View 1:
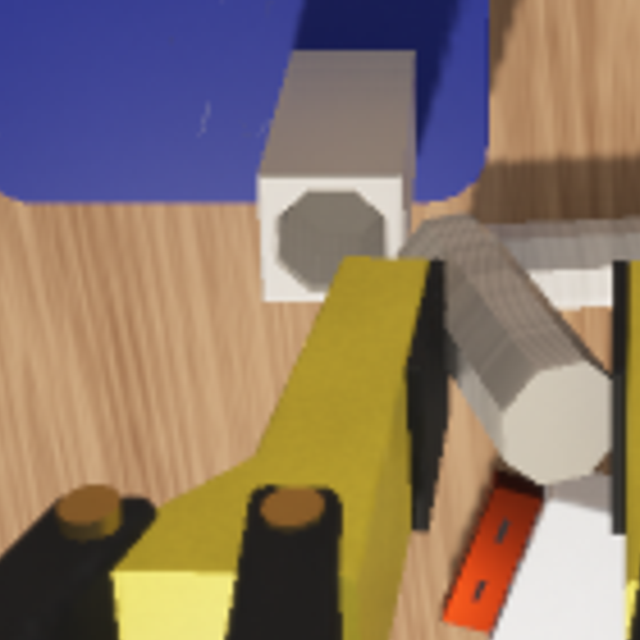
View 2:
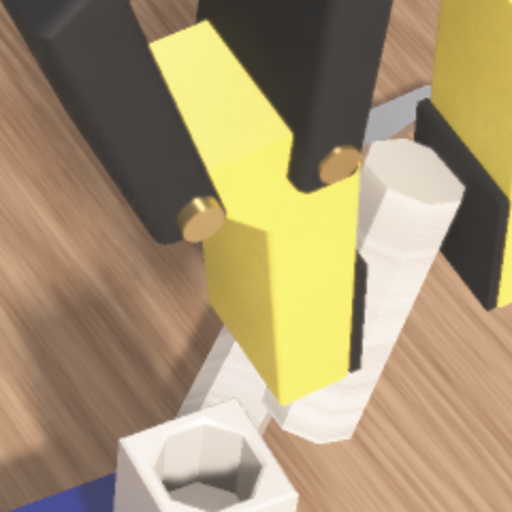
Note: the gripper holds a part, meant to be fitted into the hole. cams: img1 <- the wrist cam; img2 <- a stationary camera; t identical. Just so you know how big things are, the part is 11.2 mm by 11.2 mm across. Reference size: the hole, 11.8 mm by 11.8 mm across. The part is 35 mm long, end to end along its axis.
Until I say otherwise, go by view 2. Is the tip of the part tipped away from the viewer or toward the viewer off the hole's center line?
Toward

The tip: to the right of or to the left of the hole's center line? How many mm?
10.8 mm right

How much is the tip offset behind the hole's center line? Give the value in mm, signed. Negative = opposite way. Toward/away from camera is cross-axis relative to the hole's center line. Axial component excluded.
6.8

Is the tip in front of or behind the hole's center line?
Behind
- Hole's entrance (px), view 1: (331, 239)
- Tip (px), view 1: (447, 263)
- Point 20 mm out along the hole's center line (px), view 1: (314, 339)
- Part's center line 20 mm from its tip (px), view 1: (507, 346)
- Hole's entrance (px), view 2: (208, 464)
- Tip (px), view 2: (309, 409)
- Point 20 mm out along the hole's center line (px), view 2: (221, 359)
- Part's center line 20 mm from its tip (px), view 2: (368, 278)
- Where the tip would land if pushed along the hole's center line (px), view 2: (305, 432)
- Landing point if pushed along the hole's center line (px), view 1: (448, 242)

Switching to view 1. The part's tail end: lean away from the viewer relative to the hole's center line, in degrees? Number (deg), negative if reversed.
-7

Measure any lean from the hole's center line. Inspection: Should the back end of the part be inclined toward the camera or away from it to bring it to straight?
The back end should be inclined 7° away from the camera.
